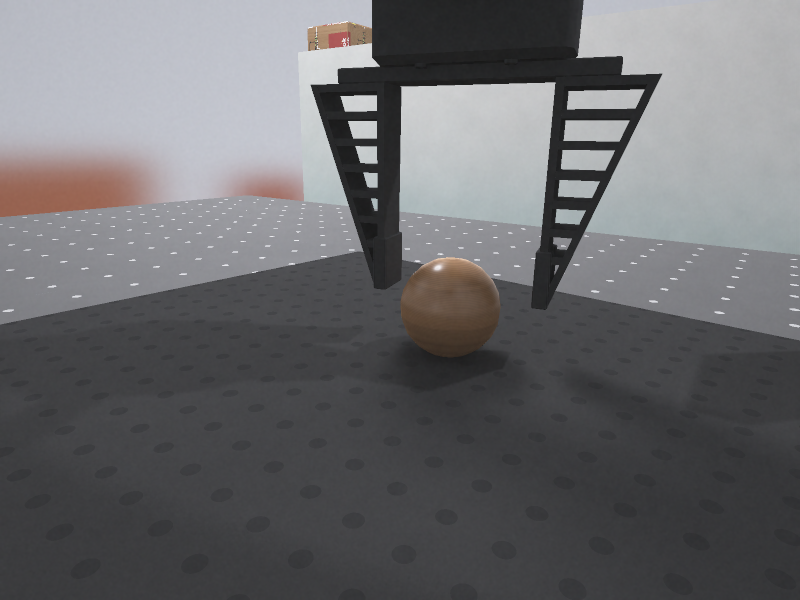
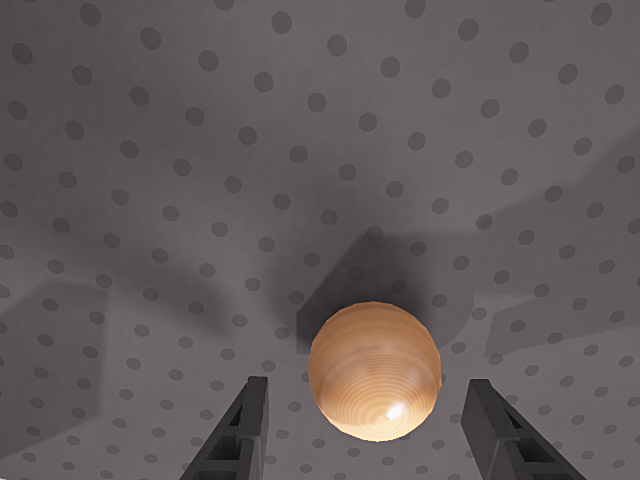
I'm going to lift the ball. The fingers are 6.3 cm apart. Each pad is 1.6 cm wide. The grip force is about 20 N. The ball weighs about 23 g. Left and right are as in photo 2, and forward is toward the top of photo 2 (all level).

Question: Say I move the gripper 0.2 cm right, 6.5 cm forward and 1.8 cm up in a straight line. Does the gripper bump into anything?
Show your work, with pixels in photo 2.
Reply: Path of the gripper's tip: (367, 400) to (398, 238)
Height above the table: 2.5 cm to 4.3 cm
Nothing is in the way.
Answer: No
